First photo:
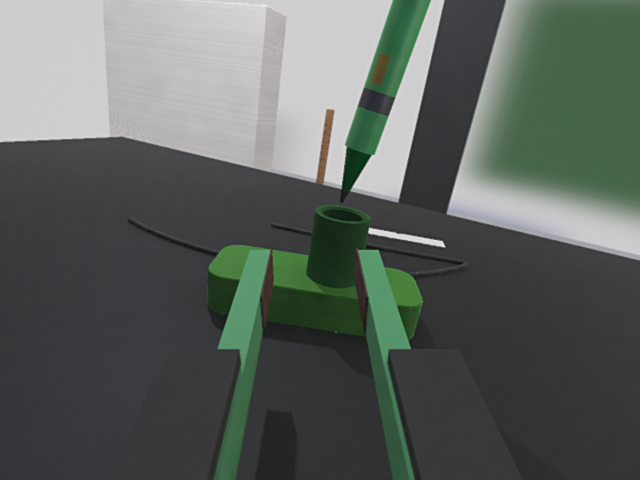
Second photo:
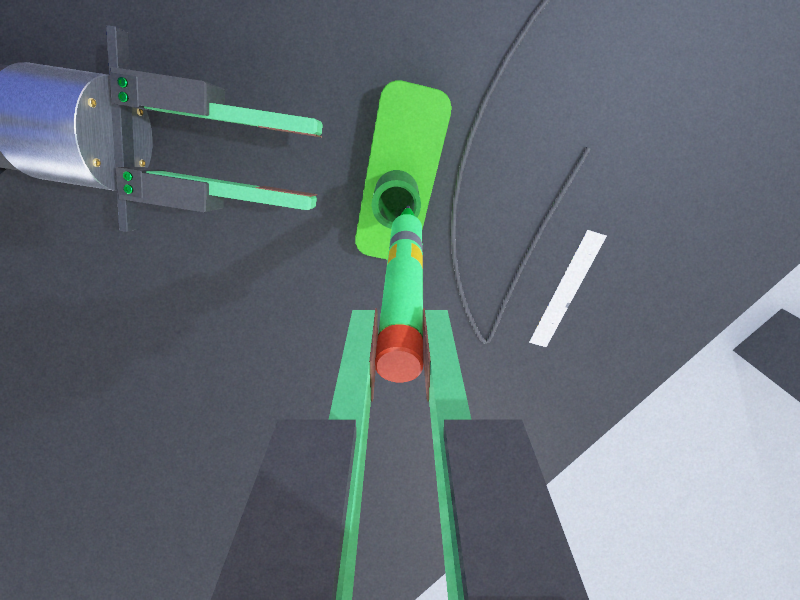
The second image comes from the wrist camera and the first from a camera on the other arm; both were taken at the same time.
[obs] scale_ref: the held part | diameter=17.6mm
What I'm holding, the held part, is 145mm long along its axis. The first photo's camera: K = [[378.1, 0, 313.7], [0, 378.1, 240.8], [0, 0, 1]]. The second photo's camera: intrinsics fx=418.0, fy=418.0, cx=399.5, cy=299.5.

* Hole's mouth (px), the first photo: [343, 213]
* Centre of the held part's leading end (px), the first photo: [341, 202]
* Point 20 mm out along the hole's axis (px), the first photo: [349, 179]
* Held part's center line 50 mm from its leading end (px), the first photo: [371, 116]
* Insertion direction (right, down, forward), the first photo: [-0.14, 0.92, 0.36]
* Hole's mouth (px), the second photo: [396, 205]
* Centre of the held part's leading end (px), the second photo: [408, 206]
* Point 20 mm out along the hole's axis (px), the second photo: [396, 213]
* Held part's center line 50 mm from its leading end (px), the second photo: [406, 243]
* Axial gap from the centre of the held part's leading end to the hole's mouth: 4.6 mm
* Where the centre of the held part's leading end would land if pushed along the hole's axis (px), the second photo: [408, 205]
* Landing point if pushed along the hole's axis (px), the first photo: [340, 209]

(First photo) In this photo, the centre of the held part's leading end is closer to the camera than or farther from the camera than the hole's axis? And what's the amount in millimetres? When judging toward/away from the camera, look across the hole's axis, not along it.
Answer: Farther, 7.3 mm

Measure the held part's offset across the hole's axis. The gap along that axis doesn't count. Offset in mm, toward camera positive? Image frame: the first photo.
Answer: -7.3 mm

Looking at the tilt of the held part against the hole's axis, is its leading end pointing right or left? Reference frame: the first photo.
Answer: Left

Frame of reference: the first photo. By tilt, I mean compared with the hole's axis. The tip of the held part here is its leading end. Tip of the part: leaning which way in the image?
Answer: Left
